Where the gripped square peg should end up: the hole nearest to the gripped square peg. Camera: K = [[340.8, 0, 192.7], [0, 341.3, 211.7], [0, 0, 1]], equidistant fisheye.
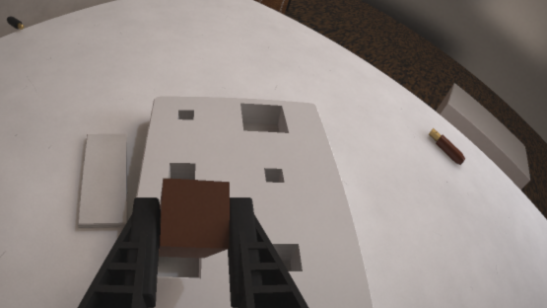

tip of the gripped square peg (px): [181, 233]
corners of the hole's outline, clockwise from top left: [156, 235], [199, 236], [198, 276], [152, 275]
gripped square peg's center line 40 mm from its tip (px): [193, 216]
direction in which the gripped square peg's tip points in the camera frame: [-0.12, 0.19, 0.97]
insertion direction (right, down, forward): [0.00, 0.58, 0.81]
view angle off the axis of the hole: 28°
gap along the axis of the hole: 17.0 mm
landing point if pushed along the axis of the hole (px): [182, 254]
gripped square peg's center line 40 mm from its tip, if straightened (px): [178, 165]

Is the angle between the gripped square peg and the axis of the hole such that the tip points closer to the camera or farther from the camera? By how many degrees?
farther, 25°

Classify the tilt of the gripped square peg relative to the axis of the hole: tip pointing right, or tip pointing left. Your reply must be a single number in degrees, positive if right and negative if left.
-5

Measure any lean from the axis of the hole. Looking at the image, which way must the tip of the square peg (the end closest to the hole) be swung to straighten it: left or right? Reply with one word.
right
